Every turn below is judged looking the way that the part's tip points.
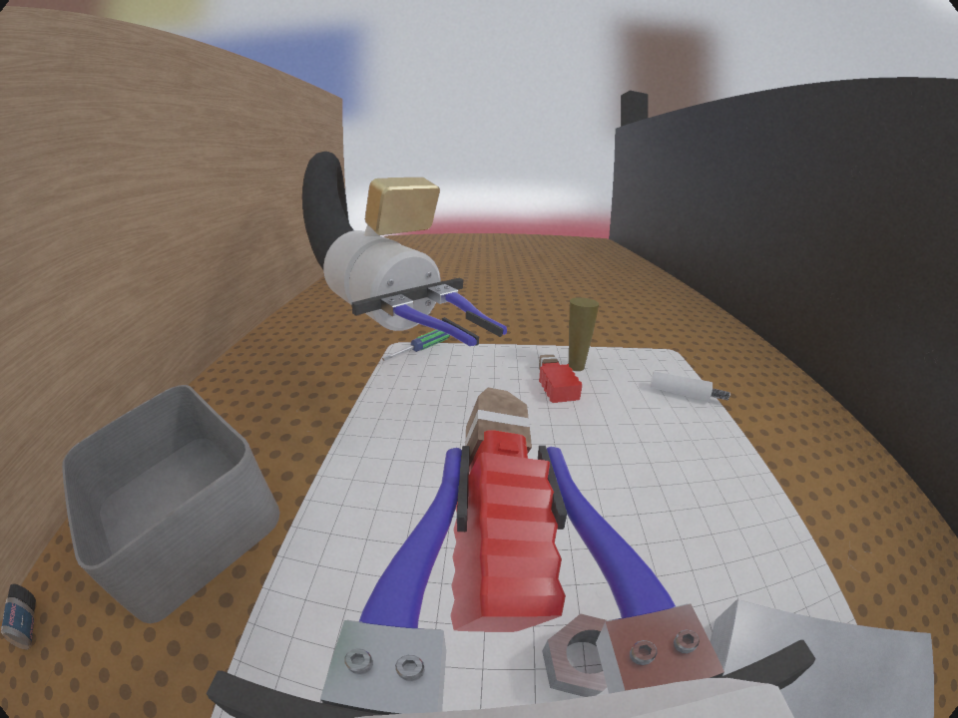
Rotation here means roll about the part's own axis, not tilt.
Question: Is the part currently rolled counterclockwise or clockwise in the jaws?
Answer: Clockwise

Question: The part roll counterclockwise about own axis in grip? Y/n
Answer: No
